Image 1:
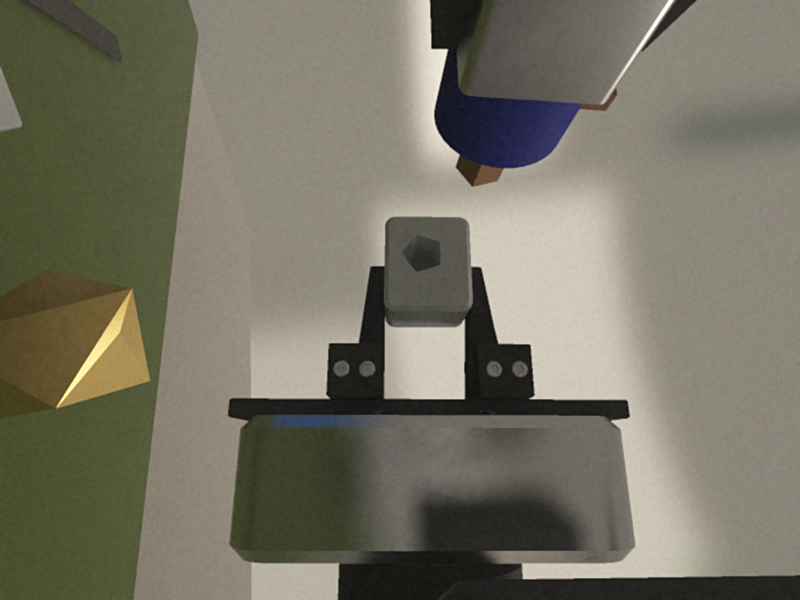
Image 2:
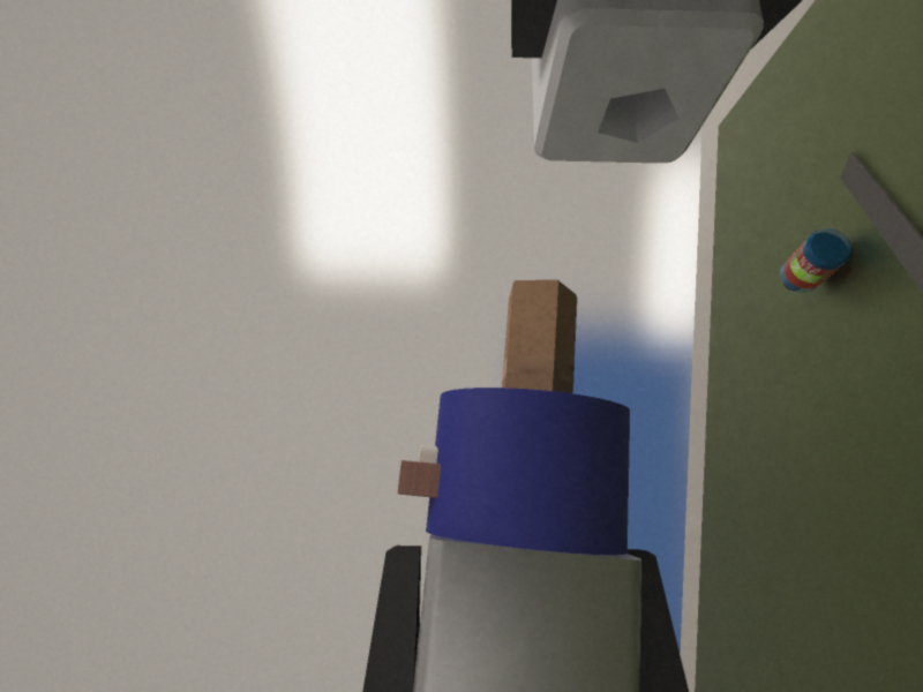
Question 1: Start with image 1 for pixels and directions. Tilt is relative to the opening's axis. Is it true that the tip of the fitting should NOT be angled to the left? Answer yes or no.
yes

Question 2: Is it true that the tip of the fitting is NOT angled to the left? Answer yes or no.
no

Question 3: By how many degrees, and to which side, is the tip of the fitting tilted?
4° to the left

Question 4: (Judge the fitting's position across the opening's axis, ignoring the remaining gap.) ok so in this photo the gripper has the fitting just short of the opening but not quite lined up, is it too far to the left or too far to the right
too far to the right

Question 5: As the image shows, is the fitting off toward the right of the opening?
Yes

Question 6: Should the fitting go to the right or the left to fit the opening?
It should go to the left.

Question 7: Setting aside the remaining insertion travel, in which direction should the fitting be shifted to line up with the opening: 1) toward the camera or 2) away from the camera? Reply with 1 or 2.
1

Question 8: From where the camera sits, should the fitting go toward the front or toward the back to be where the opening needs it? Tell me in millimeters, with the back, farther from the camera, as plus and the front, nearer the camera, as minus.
-19.6 mm

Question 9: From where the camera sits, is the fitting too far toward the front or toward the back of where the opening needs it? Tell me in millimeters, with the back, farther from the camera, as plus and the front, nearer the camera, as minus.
+19.6 mm

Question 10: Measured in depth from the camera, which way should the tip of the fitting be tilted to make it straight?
Away from the camera

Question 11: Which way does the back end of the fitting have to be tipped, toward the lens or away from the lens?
Toward the lens

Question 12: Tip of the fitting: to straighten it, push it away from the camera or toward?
Away
